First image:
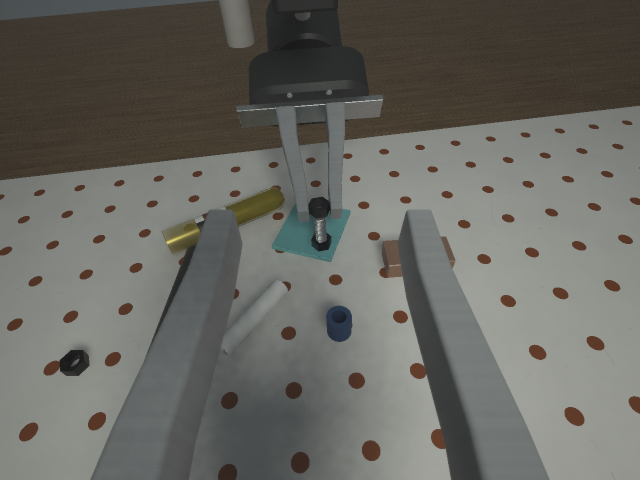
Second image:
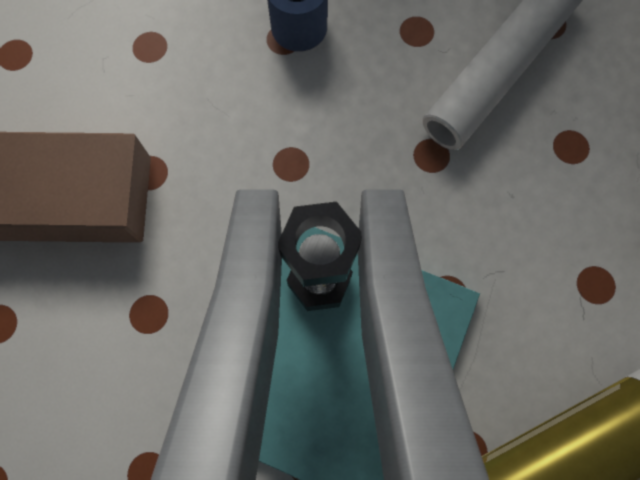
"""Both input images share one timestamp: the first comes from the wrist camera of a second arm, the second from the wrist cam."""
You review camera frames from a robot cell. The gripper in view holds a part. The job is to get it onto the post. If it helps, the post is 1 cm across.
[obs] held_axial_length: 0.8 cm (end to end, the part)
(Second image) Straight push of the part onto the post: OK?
Yes. It's lined up and straight, so guide it straight on.
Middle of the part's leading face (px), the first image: (319, 211)
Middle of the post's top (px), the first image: (319, 216)
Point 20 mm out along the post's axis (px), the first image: (318, 198)
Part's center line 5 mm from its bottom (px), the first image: (319, 206)
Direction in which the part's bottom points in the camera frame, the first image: [0.04, 0.68, 0.74]
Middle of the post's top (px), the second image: (319, 253)
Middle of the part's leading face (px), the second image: (320, 249)
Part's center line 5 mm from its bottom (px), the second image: (320, 243)
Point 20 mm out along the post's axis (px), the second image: (319, 231)
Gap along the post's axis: 5.8 mm
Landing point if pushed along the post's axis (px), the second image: (320, 255)
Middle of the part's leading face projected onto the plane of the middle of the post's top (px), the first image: (319, 216)
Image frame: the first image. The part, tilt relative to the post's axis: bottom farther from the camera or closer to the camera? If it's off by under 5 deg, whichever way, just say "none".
none
